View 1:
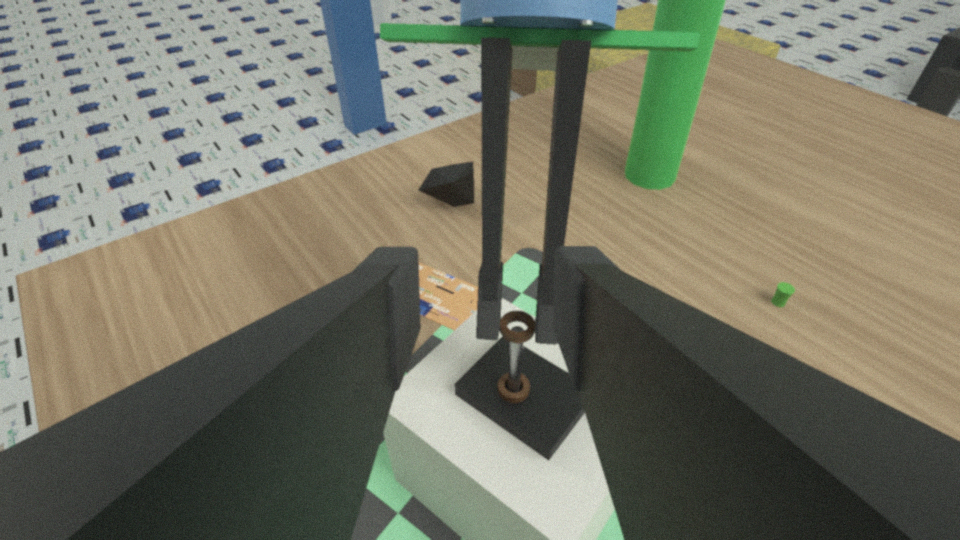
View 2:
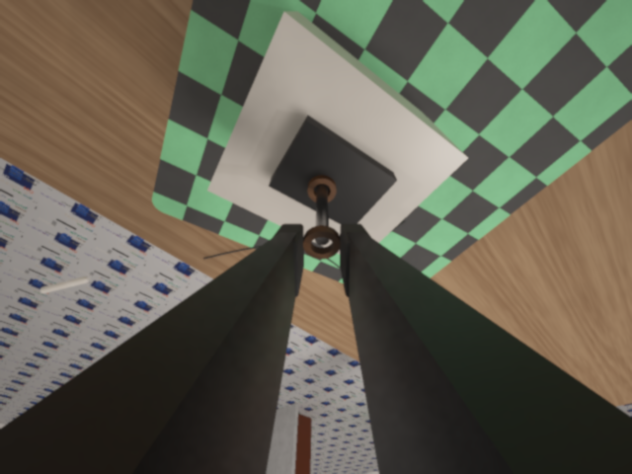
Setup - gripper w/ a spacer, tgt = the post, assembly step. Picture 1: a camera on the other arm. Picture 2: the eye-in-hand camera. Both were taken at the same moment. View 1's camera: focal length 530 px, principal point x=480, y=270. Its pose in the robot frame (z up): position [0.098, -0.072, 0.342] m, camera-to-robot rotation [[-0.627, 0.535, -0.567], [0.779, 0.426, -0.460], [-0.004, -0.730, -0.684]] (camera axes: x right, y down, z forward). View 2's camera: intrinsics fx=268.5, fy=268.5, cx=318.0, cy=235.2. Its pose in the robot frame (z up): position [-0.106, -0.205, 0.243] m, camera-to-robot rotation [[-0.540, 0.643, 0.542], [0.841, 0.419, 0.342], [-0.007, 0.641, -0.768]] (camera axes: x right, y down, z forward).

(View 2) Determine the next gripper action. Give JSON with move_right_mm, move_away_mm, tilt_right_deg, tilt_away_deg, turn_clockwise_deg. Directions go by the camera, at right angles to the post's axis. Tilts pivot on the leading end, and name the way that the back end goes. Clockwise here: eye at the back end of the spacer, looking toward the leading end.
{"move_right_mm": 0.2, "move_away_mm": 0.7, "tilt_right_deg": 0, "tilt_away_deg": 0, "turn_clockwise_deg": 0}
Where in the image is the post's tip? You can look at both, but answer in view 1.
x=517, y=331
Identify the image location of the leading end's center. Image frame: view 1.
x=517, y=329
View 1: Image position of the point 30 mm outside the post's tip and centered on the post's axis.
x=520, y=285
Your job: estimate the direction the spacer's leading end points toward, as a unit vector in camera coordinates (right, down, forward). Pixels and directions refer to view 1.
[0.00, 0.73, 0.69]
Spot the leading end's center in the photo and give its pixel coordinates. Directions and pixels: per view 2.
x=321, y=239
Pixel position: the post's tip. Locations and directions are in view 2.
x=322, y=240
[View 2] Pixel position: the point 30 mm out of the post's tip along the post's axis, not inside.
x=322, y=292
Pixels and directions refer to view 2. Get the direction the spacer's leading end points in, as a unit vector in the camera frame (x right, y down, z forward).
[0.01, -0.65, 0.76]
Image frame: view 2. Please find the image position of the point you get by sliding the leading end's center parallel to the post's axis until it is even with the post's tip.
x=321, y=238
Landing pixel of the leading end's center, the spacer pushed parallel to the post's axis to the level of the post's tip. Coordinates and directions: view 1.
x=517, y=330
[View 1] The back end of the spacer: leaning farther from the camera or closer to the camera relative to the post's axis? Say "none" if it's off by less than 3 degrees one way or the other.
none
